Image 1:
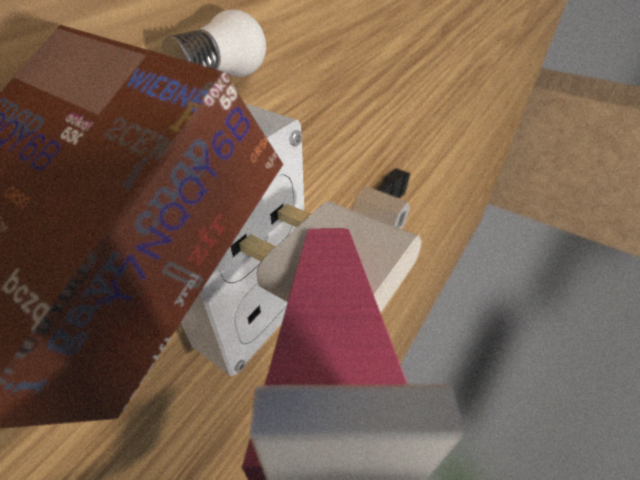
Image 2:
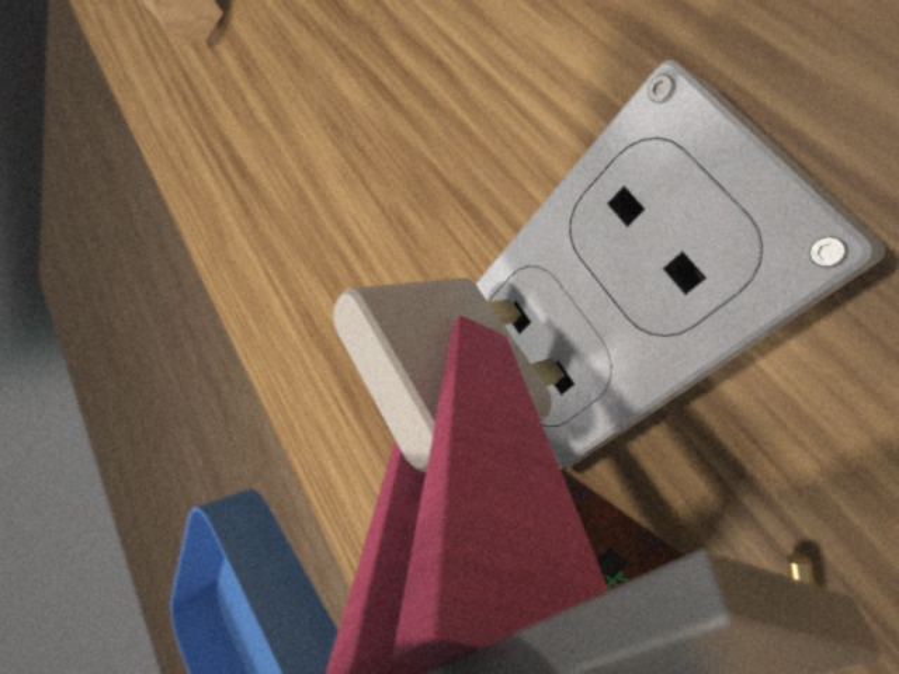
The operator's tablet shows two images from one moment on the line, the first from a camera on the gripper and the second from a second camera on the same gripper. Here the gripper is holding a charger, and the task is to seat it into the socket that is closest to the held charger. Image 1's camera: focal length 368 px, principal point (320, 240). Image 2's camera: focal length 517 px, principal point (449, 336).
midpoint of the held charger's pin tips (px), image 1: (264, 225)
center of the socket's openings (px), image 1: (259, 229)
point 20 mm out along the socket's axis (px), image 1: (300, 249)
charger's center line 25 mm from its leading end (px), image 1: (316, 250)
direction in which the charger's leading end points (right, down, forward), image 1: [-0.82, -0.37, 0.44]
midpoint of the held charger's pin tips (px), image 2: (533, 339)
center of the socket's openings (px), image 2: (538, 346)
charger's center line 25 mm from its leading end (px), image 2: (475, 353)
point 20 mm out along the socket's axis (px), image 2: (494, 356)
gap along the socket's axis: 0.2 mm
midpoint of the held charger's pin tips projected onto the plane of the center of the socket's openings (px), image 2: (533, 339)
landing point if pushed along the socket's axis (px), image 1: (263, 225)
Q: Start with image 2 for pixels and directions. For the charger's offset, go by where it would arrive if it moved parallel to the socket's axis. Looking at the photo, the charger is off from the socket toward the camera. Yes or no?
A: No
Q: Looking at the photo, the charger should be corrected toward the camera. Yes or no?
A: Yes
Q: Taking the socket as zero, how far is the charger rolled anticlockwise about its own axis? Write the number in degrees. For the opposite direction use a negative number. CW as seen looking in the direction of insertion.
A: 1
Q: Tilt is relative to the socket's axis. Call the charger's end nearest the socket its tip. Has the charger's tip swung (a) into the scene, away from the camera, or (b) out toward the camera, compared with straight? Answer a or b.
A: b
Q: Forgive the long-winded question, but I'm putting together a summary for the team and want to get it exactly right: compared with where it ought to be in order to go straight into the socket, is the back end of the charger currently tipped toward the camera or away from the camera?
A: Away
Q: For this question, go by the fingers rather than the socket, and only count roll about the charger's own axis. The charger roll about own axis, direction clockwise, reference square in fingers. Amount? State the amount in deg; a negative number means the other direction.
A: 0
